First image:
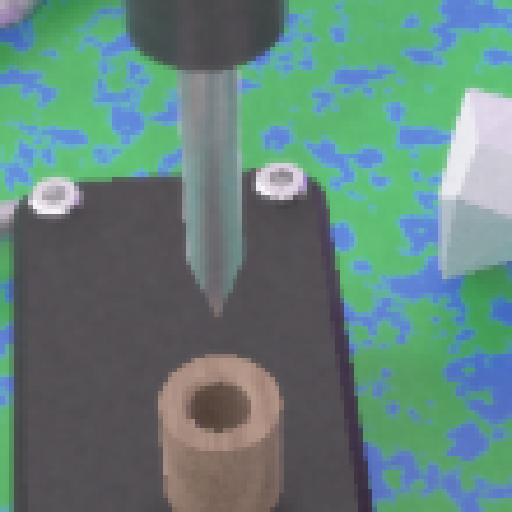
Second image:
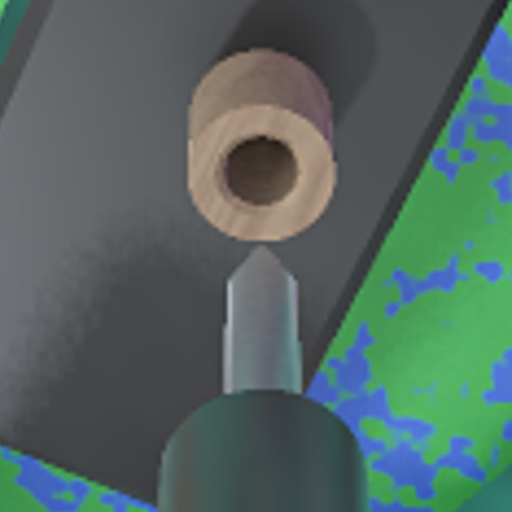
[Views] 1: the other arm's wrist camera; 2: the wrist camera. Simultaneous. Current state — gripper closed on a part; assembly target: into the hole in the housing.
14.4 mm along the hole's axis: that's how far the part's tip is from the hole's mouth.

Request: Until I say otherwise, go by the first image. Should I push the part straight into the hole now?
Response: Yes. It's lined up and straight, so slide it straight in.
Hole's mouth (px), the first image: (219,402)
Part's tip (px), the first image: (217,310)
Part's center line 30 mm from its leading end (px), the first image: (208,81)
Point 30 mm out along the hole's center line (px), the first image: (210,195)
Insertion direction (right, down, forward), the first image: [0.05, 0.72, 0.69]
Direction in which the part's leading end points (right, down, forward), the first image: [0.05, 0.72, 0.69]
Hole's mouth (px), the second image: (261,174)
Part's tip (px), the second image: (261,249)
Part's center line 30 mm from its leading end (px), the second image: (263,428)
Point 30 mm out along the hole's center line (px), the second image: (262,331)
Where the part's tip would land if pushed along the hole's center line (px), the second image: (261,178)
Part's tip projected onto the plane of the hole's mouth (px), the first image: (221,405)
